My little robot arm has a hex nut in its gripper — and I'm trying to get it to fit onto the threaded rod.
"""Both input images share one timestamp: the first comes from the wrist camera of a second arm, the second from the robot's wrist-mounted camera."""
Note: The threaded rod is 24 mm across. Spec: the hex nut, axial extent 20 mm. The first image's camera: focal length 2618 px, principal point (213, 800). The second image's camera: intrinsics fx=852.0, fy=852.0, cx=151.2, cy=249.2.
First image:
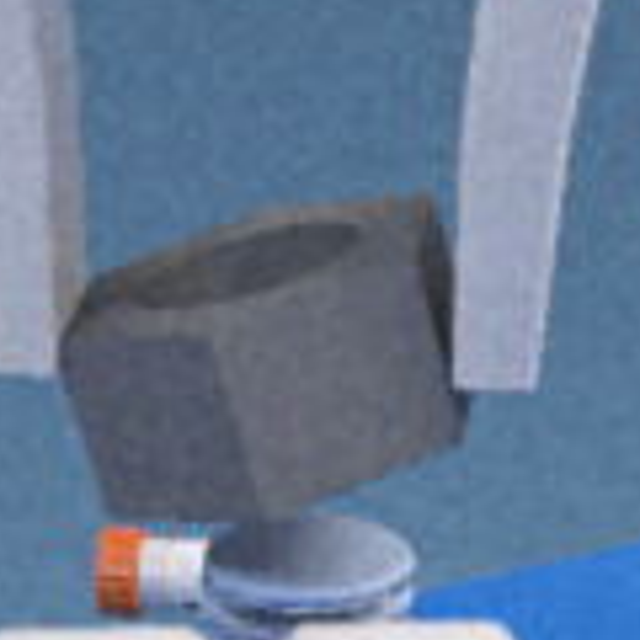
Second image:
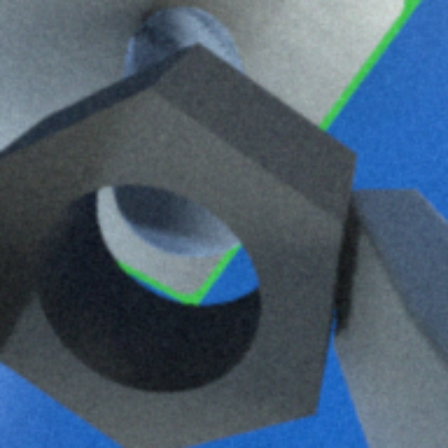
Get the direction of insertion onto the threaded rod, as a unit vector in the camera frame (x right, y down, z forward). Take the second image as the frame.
[0.00, -0.44, 0.90]
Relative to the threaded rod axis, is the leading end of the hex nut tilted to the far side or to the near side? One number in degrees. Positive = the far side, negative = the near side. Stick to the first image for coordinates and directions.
-2
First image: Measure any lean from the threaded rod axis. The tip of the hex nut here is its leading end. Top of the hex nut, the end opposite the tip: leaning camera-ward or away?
Away
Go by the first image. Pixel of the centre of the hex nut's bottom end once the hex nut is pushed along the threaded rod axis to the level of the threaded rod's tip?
(296, 548)
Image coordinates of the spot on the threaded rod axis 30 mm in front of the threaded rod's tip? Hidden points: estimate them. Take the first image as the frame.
(309, 282)
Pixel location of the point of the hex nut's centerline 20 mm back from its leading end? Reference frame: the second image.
(145, 292)
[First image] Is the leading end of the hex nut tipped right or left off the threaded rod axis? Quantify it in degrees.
right, 16°
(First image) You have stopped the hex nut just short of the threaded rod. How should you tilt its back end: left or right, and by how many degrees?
Right, 16°
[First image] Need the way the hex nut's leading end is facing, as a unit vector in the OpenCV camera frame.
[0.28, 0.86, 0.42]
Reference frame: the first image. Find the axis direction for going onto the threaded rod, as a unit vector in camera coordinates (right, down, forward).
[0.01, 0.88, 0.47]
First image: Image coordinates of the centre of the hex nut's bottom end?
(297, 445)
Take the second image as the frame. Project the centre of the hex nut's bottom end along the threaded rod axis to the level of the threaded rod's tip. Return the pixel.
(187, 182)
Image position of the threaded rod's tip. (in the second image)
(195, 185)
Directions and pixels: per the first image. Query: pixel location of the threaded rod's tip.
(307, 550)
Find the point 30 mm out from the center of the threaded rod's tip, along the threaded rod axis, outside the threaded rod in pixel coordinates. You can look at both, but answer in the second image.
(207, 290)
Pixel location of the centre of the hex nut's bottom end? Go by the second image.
(190, 218)
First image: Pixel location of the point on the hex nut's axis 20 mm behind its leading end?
(246, 268)
